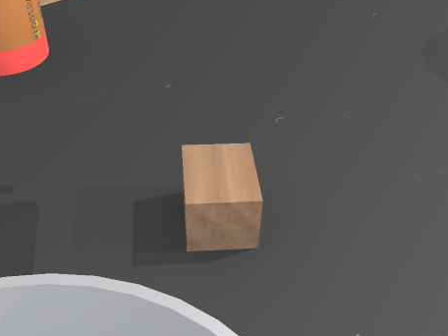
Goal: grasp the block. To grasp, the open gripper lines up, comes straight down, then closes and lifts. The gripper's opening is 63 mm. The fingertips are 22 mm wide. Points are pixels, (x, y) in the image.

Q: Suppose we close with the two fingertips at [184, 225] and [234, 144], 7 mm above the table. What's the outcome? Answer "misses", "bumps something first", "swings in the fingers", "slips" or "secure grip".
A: bumps something first
